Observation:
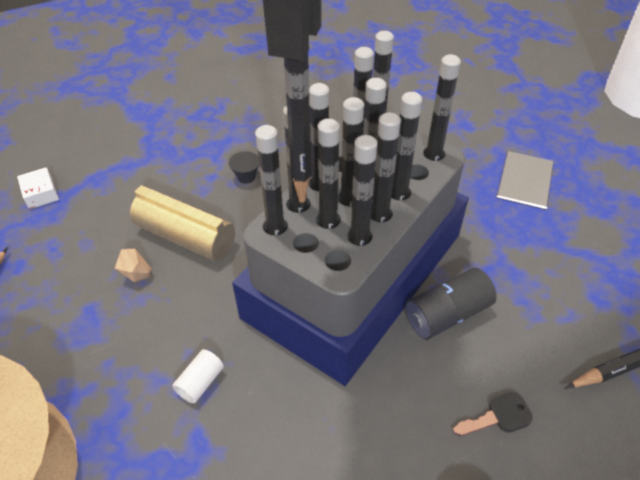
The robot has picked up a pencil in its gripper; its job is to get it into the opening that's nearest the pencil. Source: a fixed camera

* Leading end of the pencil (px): (302, 207)
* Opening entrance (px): (305, 242)
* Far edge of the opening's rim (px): (305, 233)
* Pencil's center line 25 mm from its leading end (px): (300, 170)
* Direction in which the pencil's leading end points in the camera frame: [-0.01, 0.65, 0.76]
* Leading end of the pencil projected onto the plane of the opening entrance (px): (303, 234)

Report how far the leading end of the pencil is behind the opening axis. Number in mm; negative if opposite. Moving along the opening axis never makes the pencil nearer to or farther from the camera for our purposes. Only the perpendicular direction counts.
5.9

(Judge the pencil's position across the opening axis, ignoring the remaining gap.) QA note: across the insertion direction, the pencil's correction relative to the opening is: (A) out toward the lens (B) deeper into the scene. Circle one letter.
A

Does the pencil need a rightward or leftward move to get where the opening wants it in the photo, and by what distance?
Rightward, 0.9 mm

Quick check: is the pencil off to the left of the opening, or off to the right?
It's off to the left.
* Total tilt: 0°
